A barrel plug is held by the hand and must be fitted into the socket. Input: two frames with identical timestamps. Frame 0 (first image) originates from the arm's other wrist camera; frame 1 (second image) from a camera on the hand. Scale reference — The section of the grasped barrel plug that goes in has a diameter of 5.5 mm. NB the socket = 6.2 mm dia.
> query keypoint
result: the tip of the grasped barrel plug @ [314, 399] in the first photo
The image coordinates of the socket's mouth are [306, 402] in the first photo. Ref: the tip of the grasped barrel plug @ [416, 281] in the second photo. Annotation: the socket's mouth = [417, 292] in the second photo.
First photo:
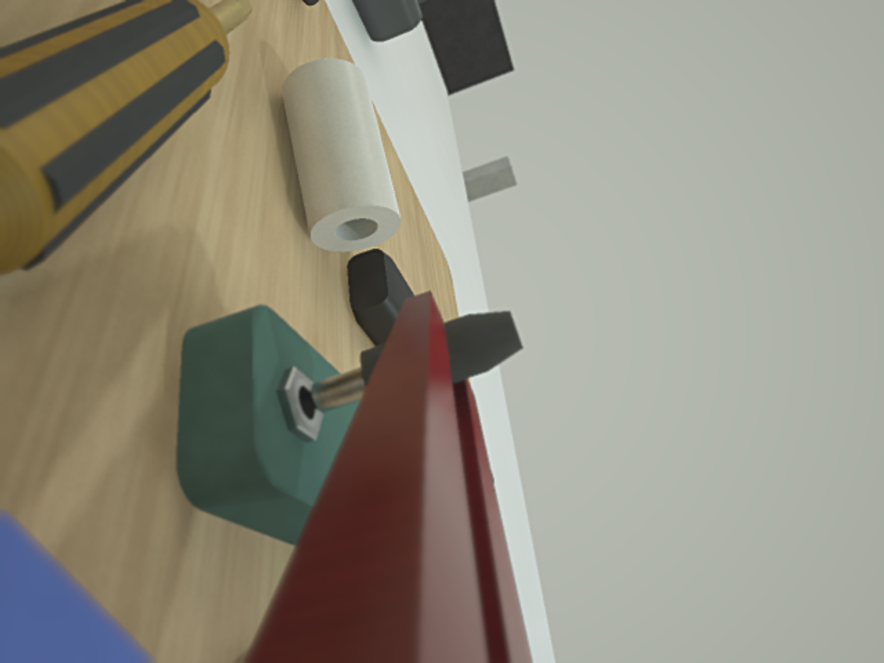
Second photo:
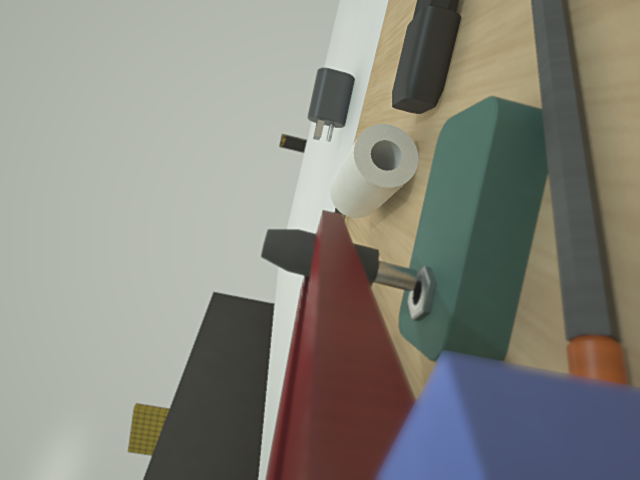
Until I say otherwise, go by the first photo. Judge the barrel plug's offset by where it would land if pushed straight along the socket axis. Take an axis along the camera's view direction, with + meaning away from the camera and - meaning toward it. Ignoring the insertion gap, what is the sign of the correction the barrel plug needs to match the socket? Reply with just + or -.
-
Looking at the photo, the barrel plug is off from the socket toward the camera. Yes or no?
No
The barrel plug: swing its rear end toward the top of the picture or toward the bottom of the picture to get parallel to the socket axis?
Down
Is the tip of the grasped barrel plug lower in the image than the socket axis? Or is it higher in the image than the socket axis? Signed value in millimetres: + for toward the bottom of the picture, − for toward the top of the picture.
-0.2
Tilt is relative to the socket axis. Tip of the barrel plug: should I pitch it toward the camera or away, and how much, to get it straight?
Away, 4°
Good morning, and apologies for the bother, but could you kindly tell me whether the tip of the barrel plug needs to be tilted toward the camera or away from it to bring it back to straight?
Away
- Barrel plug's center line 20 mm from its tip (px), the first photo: [420, 362]
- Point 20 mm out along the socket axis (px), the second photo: [336, 276]
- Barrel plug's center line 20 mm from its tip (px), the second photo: [336, 261]
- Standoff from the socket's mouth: 0.3 mm
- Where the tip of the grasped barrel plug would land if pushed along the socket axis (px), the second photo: [417, 281]
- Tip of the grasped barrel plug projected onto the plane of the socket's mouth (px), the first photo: [312, 399]
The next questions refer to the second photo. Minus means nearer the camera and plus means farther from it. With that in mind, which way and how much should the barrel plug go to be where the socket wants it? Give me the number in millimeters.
-1.4 mm
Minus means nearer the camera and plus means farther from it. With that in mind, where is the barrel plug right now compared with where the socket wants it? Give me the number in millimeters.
+1.4 mm
